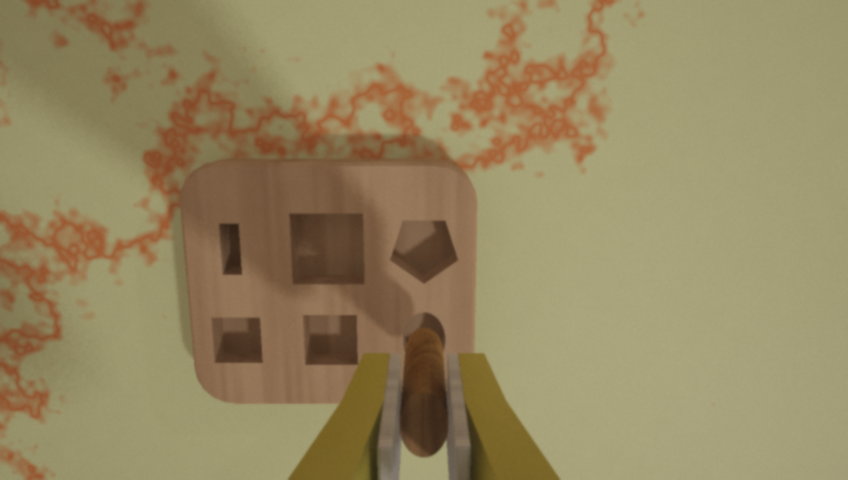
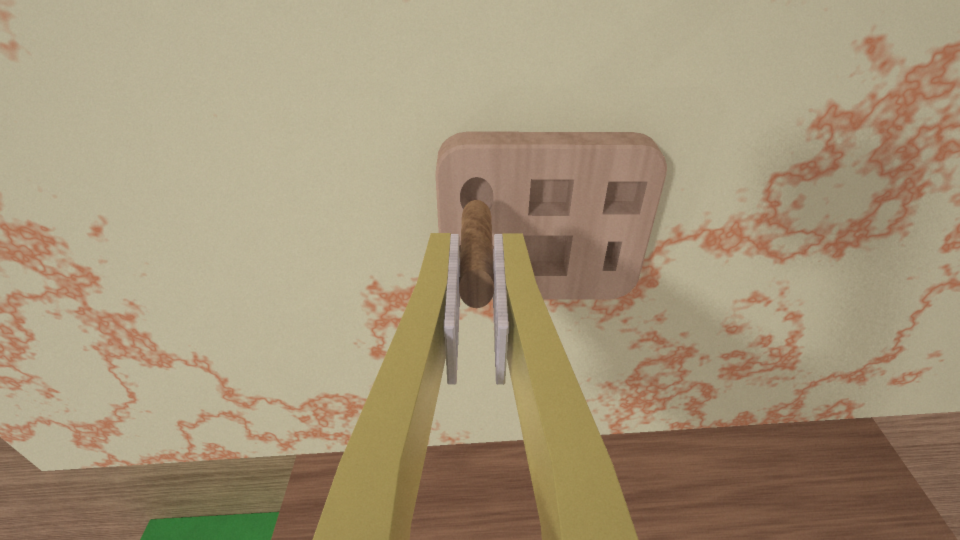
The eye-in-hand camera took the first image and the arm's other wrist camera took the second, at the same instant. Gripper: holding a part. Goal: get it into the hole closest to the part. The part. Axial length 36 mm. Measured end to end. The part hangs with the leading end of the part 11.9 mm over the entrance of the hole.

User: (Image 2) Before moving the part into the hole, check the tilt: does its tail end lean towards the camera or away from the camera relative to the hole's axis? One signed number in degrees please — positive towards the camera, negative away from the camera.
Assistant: 0
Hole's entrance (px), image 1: [424, 340]
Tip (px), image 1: [424, 354]
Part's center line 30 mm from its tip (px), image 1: [423, 410]
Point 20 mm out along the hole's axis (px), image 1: [424, 370]
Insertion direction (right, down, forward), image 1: [0.00, -0.22, 0.98]
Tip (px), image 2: [476, 218]
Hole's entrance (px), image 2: [476, 197]
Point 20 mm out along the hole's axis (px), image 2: [476, 229]
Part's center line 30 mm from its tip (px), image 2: [476, 274]
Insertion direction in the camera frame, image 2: [0.00, -0.62, 0.78]
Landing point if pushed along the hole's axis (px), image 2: [476, 200]
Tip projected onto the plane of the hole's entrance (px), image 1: [424, 337]
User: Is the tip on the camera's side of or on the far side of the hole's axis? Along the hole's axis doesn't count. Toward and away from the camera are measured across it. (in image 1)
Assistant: Camera's side
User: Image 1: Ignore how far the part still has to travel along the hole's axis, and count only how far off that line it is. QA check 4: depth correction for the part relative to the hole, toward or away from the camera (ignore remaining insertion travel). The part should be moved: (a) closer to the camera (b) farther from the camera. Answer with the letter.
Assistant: b
